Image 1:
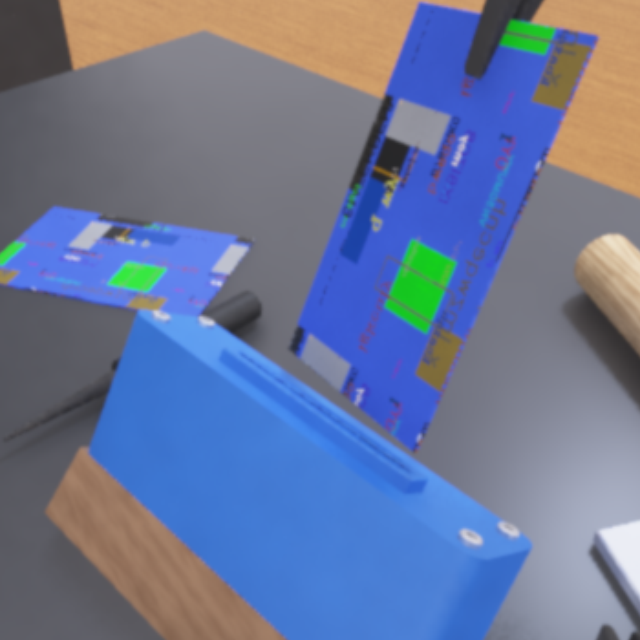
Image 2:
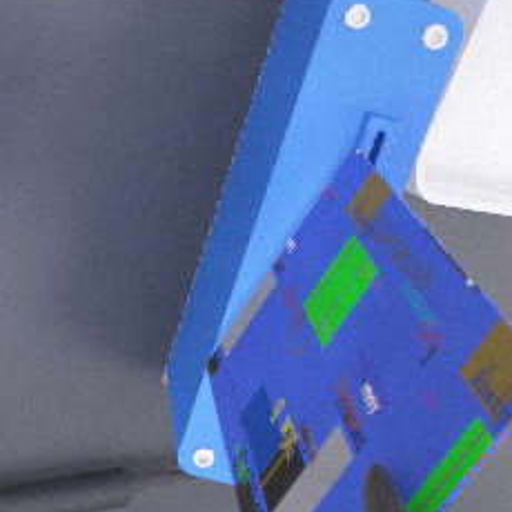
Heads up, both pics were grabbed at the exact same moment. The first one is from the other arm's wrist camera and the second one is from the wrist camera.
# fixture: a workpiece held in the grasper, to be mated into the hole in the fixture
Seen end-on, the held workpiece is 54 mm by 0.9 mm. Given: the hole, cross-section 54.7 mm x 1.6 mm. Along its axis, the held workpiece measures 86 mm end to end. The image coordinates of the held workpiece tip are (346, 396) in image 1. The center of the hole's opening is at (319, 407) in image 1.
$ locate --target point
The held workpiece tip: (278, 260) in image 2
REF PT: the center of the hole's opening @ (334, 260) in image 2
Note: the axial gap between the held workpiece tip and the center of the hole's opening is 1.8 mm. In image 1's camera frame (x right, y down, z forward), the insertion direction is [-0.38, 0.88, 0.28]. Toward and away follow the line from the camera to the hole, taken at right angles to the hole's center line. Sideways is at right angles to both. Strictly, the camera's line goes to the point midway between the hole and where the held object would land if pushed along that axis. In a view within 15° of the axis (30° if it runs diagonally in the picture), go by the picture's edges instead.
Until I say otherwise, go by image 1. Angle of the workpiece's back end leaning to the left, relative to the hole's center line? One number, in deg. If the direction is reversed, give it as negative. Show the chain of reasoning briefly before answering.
Leading end at (346, 396)
50 mm back along its center line: (430, 187)
If it were straight, that would be at (436, 190)
The difference has a component of 6.3 px to the left
At about 4.67 px/mm, that's 6.3 / 4.67 = 1.3 mm
Its back end leans asin(1.3 / 50) = 1° that way, so its leading end points to the right
Answer: 1
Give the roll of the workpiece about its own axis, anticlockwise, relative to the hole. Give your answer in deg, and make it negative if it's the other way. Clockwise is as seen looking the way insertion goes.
-14
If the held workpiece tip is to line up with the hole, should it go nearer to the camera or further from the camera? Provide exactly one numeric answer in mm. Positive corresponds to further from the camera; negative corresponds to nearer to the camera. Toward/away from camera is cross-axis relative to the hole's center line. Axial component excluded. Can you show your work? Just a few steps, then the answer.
Image 1: leading end at (346, 396), hole at (319, 407)
Image 2: leading end at (278, 260), hole at (334, 260)
Let g be the gap along the axis, d the offset away from image 1's camera, and s the offset to the right in image 1
s ≈ 4.6 mm
In image 1 it looks 4.8 mm out along the axis: 0.96 g + 0.29 d = 4.8
In image 2 it looks -9.6 mm across the axis (right is positive): -0.98 d + 0.2 s = -9.6
Solving: g = 1.8 mm, d = 10.7 mm
Answer: -10.7
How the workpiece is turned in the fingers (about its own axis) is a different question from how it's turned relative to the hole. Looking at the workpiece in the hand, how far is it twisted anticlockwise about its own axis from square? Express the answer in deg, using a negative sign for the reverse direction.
-14
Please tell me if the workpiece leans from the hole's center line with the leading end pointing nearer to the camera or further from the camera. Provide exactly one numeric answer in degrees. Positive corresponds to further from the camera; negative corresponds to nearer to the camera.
0
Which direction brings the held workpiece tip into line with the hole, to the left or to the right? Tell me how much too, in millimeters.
4.6 mm left
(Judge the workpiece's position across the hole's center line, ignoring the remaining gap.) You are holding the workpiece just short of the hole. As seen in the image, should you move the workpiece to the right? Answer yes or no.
No
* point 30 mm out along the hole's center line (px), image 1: (373, 281)
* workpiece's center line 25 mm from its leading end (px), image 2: (304, 317)
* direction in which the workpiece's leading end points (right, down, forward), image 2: [0.01, -0.35, 0.94]
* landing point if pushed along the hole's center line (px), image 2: (276, 257)
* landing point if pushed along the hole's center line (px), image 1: (343, 403)
